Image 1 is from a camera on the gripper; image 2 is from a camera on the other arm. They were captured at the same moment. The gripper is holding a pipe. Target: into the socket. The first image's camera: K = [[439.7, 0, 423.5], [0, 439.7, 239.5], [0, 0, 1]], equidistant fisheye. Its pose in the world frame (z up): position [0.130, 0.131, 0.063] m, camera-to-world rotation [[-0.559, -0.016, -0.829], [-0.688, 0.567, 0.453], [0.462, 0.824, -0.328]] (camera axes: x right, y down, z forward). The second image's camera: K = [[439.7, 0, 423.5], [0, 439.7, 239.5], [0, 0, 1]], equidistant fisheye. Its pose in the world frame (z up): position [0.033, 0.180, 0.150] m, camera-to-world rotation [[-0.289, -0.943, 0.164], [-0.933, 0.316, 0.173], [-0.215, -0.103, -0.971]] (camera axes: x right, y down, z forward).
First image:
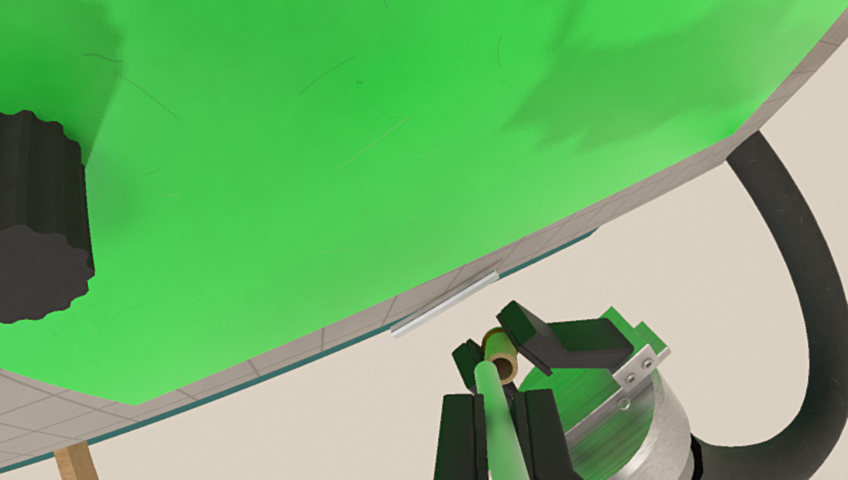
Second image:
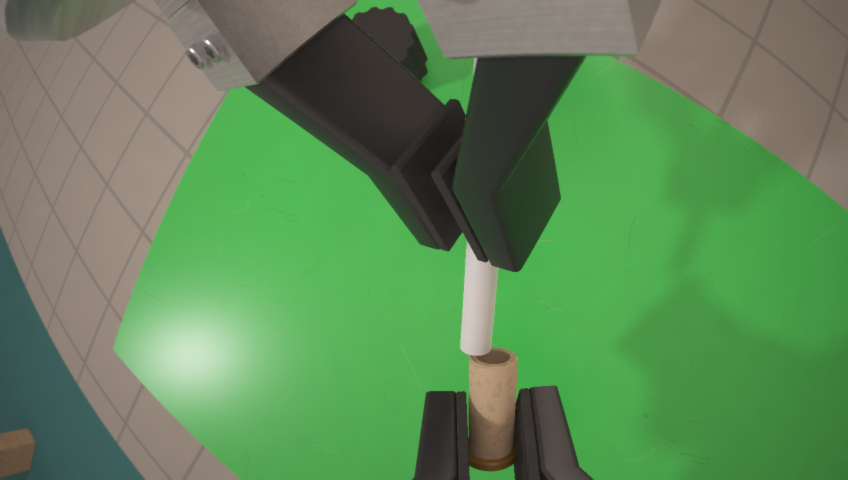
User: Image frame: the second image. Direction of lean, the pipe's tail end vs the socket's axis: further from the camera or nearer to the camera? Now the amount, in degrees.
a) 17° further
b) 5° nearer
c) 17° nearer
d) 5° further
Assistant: b

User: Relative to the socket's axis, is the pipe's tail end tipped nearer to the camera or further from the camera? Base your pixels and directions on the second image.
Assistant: nearer

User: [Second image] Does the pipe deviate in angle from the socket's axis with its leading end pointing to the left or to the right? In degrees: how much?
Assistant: left, 4°

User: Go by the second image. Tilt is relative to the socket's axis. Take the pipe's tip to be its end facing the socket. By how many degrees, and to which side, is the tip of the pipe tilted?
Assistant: 4° to the left

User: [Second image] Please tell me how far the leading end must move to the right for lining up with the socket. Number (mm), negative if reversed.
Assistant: 4

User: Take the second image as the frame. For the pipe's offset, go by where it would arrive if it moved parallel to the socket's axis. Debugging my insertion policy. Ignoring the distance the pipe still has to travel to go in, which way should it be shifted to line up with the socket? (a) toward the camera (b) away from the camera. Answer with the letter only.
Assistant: a

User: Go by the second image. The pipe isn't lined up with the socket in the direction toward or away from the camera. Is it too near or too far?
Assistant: Too far

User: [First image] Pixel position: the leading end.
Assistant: [485, 371]

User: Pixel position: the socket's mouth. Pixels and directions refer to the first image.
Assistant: [500, 369]

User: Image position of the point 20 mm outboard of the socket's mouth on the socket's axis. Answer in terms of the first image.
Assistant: [501, 396]

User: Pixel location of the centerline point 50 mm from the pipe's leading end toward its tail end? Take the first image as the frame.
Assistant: [509, 474]

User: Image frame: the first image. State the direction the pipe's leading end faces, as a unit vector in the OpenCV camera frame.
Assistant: [0.05, -0.08, 1.00]

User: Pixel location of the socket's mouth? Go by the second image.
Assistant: [493, 356]

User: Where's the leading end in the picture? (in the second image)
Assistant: [475, 347]

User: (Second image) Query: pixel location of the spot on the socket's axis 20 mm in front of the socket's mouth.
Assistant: [494, 258]

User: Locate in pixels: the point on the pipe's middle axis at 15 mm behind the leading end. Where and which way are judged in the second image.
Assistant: [480, 278]

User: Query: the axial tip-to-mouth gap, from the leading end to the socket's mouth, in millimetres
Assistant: 1 mm

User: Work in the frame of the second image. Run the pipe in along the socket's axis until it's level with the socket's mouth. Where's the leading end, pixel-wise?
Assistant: [475, 351]

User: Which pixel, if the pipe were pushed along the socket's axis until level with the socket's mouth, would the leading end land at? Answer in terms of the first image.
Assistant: [485, 370]

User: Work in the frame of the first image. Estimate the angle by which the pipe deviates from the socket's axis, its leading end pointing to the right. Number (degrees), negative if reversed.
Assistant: -7

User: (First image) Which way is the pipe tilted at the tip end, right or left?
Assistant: Left
